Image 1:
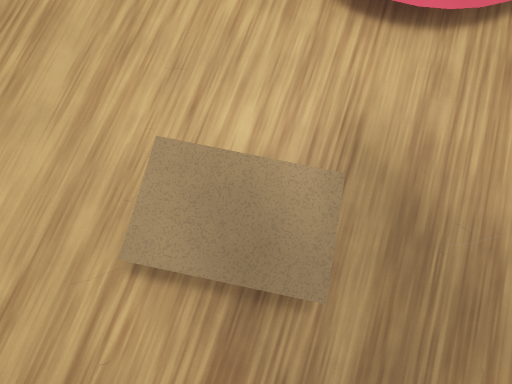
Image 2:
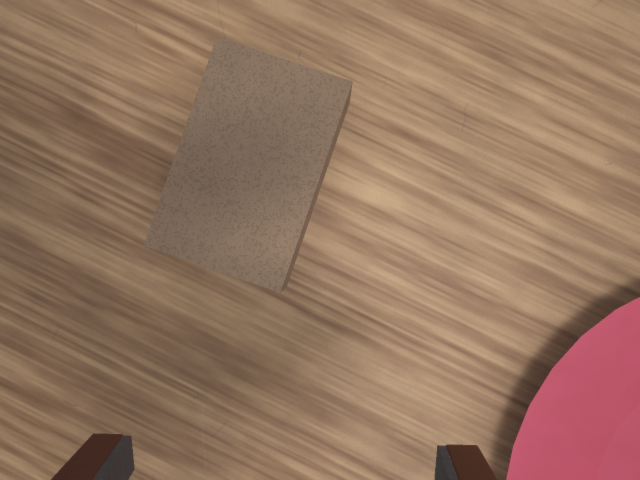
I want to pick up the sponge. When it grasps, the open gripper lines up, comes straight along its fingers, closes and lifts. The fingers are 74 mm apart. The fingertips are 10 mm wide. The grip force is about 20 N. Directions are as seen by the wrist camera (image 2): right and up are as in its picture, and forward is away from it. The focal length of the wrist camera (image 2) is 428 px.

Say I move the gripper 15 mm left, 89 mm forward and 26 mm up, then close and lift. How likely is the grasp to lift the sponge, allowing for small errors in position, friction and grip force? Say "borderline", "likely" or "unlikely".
unlikely

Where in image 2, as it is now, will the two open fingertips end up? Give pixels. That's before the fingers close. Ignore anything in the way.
(187, 297) and (349, 301)

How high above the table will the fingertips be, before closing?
34 mm
